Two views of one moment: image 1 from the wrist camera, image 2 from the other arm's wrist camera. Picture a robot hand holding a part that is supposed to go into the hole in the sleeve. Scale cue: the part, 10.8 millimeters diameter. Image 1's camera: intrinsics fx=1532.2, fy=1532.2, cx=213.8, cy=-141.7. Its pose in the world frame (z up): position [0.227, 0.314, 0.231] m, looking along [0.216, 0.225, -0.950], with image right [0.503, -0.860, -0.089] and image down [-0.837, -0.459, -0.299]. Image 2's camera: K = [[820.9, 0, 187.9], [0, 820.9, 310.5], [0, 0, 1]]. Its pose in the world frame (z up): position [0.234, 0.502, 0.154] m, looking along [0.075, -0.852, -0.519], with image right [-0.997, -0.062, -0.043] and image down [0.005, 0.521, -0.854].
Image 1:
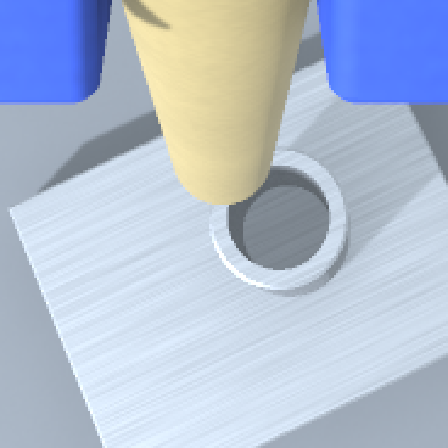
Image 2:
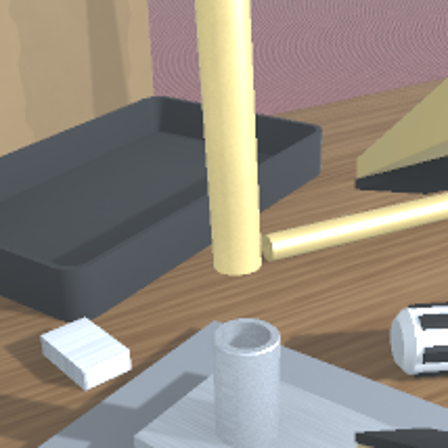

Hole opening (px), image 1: x=278, y=216
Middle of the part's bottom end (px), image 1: x=222, y=153
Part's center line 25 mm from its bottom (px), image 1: x=220, y=121
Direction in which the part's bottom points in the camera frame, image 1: [0.01, 0.30, 0.95]
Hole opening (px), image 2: x=246, y=335
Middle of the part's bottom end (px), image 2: x=237, y=265
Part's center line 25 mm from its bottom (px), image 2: x=231, y=158
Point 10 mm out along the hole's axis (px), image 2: x=246, y=300
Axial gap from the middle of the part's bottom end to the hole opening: 23.4 mm
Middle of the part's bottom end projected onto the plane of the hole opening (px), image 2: x=238, y=350
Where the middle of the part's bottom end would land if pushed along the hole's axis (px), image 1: x=238, y=175

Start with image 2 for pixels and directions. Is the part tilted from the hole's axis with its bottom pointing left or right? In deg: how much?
2.4 deg right

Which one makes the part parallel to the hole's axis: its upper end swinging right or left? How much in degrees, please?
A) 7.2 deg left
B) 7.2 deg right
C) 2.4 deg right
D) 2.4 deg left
C

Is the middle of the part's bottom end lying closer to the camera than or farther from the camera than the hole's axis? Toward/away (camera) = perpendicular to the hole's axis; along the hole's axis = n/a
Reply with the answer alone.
Closer

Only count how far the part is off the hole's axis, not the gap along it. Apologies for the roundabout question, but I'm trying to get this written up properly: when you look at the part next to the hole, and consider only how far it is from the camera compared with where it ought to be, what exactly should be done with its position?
Move it farther from the camera

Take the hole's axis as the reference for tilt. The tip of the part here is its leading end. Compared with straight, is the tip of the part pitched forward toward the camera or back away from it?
The tip is pitched forward toward the camera.

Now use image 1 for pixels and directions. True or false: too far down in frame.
False

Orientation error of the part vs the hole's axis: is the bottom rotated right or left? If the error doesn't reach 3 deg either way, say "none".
Left

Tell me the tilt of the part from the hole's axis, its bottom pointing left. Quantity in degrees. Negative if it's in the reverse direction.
4.6
